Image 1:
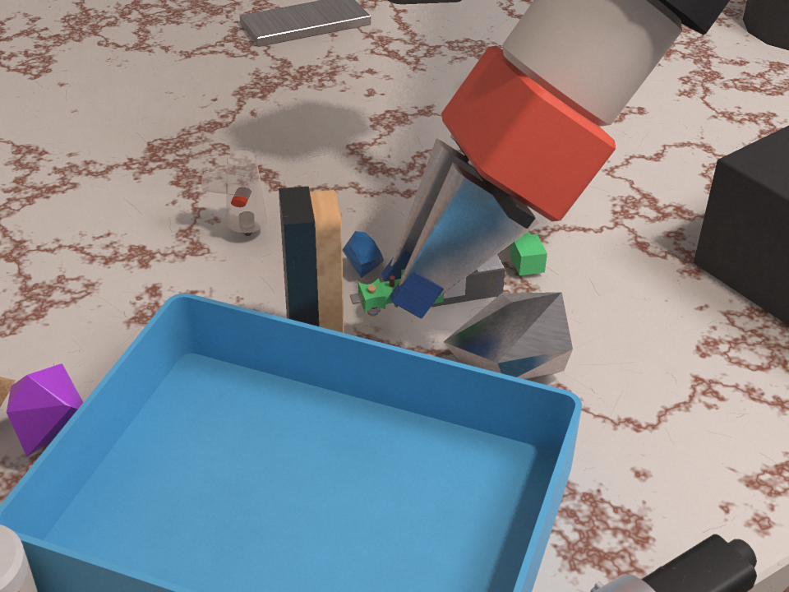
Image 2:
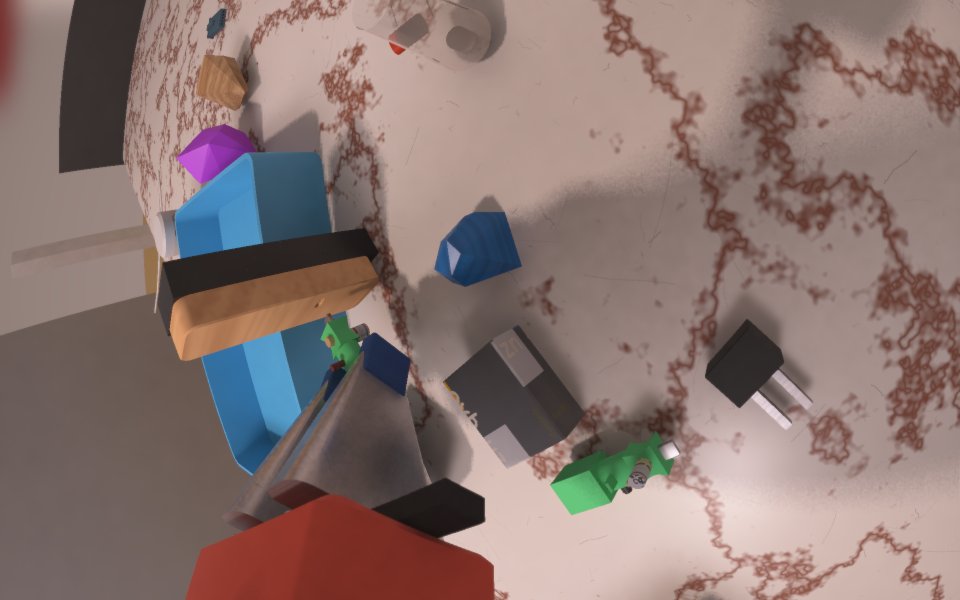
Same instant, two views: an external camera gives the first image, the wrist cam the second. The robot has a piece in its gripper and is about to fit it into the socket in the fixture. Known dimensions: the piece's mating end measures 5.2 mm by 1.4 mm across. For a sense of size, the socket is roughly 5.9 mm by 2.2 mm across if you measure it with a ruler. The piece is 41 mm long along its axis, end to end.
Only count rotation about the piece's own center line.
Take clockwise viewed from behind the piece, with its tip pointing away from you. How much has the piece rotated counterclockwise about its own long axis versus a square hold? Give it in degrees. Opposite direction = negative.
20
